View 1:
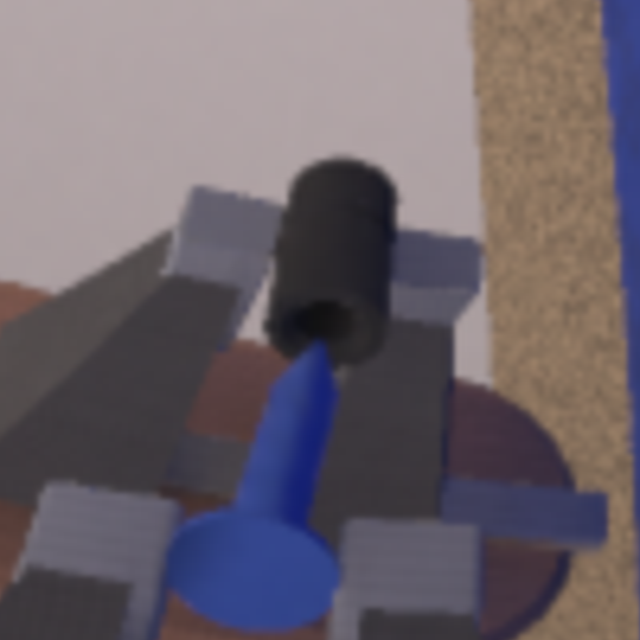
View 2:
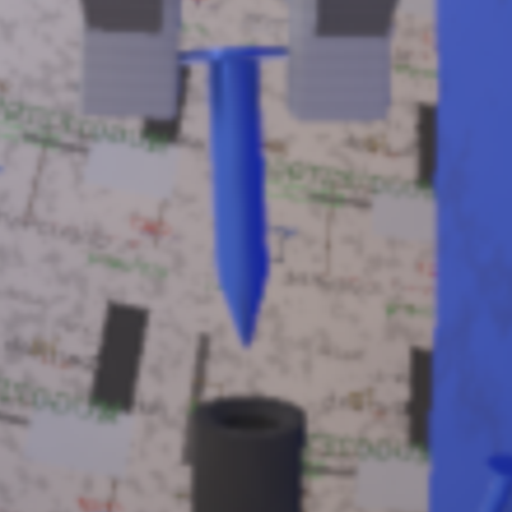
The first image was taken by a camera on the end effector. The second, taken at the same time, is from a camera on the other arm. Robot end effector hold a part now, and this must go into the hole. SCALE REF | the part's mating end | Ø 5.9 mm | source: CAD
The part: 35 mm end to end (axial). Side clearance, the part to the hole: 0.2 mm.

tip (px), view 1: [319, 344]
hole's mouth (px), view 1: [324, 330]
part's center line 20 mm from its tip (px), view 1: [284, 467]
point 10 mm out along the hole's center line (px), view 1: [314, 398]
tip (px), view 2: [246, 348]
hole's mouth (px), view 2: [250, 414]
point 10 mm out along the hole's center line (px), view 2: [252, 333]
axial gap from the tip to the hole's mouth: 6.6 mm
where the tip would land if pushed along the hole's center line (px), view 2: [244, 399]
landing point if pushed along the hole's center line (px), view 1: [326, 299]

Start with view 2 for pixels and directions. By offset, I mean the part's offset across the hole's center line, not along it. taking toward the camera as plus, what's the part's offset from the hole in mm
-4.4 mm

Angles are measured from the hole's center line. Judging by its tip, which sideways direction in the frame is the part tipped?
Right

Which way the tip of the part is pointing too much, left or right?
It points too much to the right.

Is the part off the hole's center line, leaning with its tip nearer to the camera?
yes

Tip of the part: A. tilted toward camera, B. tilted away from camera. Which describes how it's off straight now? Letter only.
A
